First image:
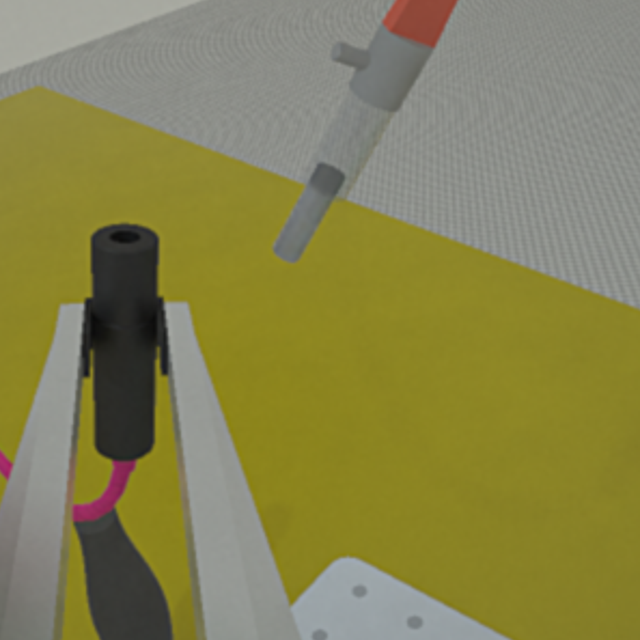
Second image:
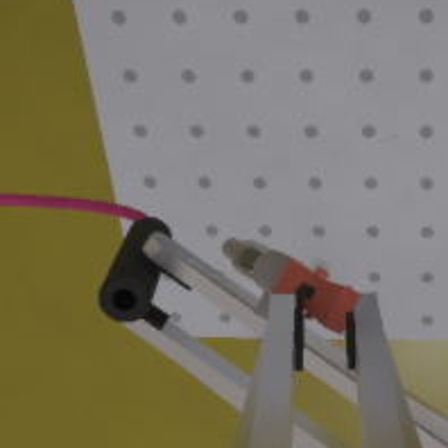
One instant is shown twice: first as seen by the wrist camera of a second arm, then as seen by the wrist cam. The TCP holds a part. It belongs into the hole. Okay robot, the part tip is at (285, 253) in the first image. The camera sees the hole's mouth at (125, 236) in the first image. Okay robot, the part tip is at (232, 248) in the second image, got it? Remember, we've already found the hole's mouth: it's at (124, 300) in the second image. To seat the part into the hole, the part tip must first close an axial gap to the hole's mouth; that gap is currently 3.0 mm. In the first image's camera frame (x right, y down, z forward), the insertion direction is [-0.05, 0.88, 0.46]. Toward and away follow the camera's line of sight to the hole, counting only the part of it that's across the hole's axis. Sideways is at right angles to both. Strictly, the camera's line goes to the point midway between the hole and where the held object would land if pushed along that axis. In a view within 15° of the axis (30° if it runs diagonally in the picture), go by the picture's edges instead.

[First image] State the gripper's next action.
Tilt the part's rear end 20° to the left and 7° away from the viewer, pivoting on its tip. Shift the part 29.5 mm to the left and 10.2 mm away from the viewer. Then push it straight in.
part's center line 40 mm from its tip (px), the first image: (398, 52)
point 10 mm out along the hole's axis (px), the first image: (125, 187)
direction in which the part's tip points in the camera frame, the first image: [-0.38, 0.75, 0.54]
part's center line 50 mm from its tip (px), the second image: (299, 286)
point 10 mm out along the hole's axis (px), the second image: (117, 316)
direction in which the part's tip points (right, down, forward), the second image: [-0.43, -0.19, 0.88]
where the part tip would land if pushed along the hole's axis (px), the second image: (232, 244)
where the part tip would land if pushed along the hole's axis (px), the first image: (284, 268)
